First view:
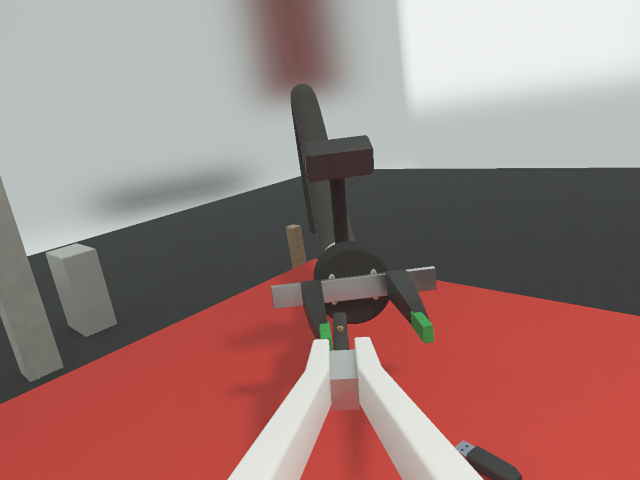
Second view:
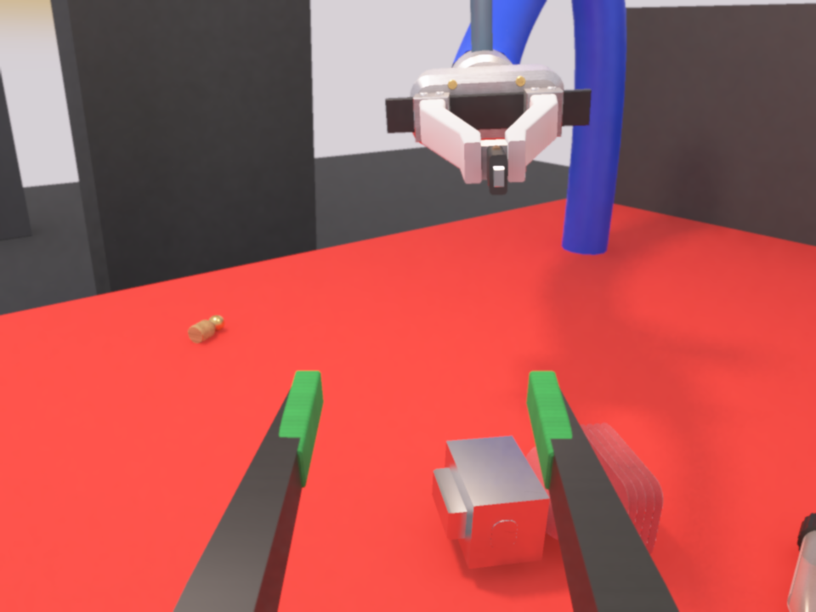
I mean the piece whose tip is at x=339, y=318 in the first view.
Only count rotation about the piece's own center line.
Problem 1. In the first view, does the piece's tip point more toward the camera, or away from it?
away
